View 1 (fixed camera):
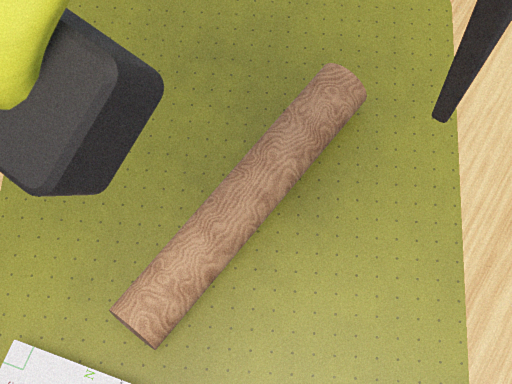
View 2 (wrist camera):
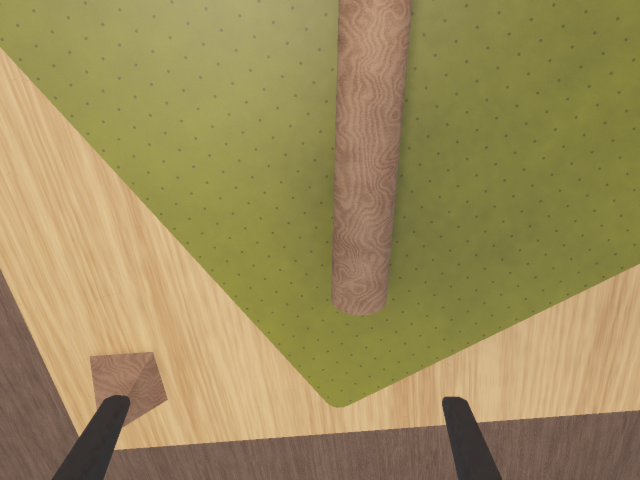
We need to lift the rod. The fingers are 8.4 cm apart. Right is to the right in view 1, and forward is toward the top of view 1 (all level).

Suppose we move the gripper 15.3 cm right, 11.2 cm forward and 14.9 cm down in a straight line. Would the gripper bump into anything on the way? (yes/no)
no
